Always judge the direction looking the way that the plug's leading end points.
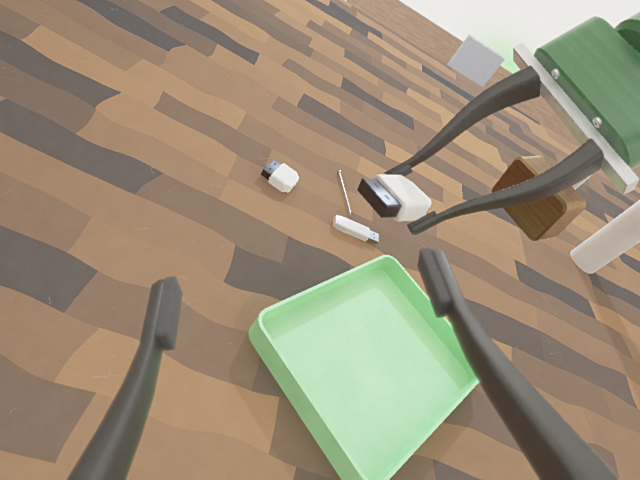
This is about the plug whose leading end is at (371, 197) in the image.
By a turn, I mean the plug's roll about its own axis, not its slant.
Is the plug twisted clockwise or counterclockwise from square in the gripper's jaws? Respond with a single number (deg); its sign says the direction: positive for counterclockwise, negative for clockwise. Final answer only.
-16
